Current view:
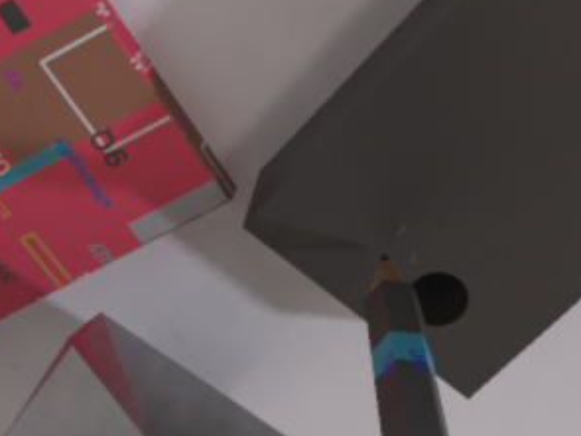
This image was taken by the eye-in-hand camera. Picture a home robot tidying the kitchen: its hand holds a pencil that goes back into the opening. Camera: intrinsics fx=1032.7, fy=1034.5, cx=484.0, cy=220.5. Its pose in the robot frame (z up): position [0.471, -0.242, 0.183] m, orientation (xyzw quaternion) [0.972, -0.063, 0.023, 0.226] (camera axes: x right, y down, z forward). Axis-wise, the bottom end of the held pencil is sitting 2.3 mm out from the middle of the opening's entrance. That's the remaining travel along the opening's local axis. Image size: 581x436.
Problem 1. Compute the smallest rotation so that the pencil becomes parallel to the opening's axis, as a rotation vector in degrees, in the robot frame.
[-2, -5, 0]
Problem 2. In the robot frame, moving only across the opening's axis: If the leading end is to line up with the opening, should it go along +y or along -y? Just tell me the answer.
-y
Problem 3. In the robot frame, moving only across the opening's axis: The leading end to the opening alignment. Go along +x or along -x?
+x
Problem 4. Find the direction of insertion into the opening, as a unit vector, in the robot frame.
[0.00, 0.00, -1.00]
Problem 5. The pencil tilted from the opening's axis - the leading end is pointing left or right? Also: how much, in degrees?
Left, 6°
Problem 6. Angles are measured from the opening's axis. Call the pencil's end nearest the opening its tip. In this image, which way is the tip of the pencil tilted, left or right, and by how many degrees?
Left, 6 degrees
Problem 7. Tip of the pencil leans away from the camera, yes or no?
No
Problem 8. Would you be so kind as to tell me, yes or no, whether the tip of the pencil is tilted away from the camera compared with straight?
No
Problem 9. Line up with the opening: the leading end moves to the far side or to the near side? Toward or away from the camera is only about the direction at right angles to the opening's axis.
Far side
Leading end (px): [384, 256]
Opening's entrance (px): [437, 299]
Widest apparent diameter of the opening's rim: 63 px
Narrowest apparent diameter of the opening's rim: 54 px
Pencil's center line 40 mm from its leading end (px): [408, 398]
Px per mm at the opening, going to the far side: 4.9
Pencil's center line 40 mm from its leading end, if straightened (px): [380, 394]
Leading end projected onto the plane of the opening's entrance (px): [384, 250]
